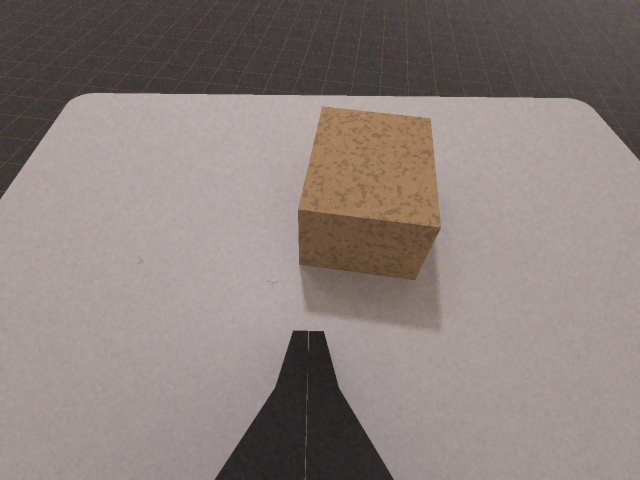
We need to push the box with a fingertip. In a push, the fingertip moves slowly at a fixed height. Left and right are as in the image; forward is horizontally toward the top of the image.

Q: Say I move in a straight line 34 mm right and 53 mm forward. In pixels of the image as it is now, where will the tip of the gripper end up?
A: [380, 233]

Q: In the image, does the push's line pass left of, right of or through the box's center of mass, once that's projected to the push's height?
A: Right of it

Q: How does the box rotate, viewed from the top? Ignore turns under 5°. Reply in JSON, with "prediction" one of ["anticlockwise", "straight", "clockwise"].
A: {"prediction": "anticlockwise"}
